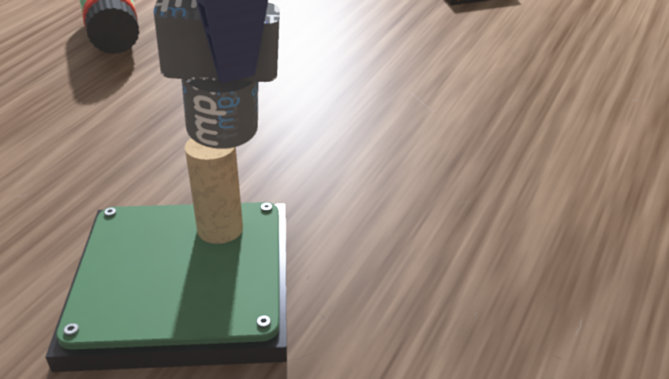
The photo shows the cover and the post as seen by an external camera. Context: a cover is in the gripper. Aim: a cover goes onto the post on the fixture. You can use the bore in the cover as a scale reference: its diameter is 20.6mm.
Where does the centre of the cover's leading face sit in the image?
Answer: (222, 125)

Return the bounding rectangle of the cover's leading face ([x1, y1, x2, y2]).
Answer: [185, 103, 257, 149]

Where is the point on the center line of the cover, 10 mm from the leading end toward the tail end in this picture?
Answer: (221, 102)

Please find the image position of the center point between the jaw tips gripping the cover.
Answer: (220, 63)

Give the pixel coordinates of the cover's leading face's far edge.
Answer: (219, 103)

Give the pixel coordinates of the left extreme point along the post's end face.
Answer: (184, 147)

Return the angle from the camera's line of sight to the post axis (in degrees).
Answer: 57.7

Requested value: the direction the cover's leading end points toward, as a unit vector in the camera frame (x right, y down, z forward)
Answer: [-0.09, 0.69, 0.71]

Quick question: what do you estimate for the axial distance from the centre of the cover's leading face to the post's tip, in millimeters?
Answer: 17

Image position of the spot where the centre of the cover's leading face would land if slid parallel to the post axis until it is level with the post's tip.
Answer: (226, 165)

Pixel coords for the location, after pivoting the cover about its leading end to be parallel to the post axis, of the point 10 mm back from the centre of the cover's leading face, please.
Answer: (219, 100)

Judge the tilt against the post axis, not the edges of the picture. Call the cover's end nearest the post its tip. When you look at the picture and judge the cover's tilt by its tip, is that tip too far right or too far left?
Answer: The tip is too far left.

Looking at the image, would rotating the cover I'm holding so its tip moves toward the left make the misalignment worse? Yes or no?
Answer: Yes

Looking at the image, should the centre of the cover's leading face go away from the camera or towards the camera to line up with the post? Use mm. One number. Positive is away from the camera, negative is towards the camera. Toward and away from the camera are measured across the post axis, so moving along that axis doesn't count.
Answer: 15

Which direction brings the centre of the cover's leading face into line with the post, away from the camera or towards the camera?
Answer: away

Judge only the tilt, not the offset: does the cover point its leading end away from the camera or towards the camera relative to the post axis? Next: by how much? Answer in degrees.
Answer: 9.5 degrees away

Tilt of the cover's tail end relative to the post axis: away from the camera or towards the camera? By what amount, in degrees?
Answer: 9.5 degrees towards
